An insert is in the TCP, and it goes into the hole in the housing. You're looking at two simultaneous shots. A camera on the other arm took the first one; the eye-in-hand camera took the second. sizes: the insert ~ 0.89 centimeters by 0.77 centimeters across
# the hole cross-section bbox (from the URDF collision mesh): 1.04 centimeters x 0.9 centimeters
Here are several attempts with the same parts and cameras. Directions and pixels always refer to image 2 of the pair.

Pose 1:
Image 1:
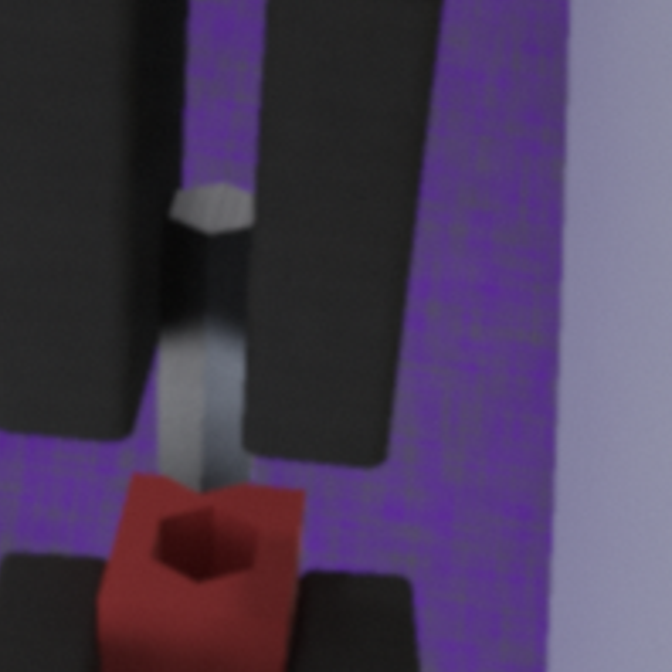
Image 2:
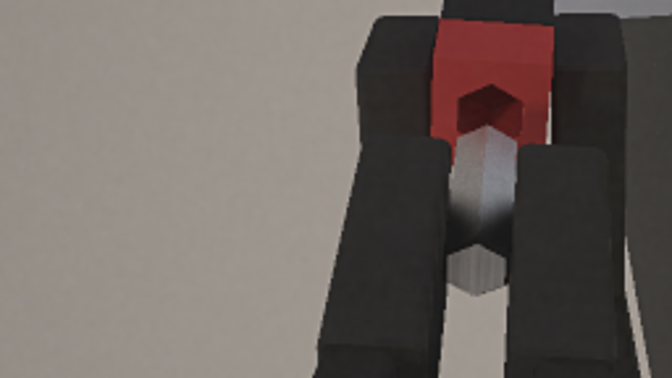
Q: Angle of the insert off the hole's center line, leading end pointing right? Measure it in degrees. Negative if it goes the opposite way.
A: 0
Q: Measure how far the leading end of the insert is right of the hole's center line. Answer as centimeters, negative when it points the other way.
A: 0.0
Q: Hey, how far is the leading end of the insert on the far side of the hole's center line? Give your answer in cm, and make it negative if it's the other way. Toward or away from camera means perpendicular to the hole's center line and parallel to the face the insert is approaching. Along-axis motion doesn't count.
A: 0.0
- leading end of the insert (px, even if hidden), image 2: (486, 151)
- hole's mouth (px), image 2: (489, 116)
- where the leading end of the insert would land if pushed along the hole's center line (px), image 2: (489, 116)
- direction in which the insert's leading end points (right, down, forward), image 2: [-0.06, -0.58, 0.81]

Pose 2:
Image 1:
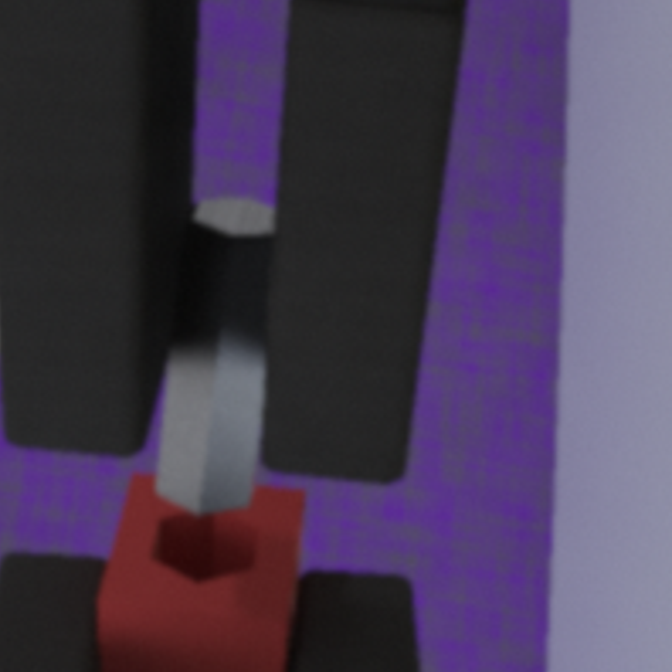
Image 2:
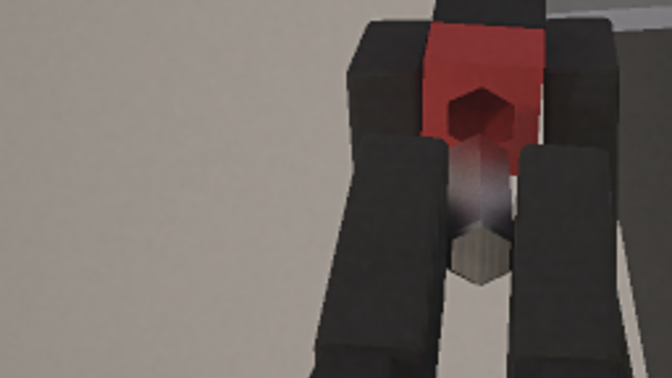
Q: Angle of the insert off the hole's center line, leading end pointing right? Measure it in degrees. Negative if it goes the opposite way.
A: -3
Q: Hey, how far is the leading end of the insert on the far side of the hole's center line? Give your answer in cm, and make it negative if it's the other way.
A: 0.2
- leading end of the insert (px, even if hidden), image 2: (477, 162)
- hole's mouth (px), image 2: (480, 119)
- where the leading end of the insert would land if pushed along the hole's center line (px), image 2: (480, 132)
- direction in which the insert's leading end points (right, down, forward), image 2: [-0.13, -0.45, 0.88]
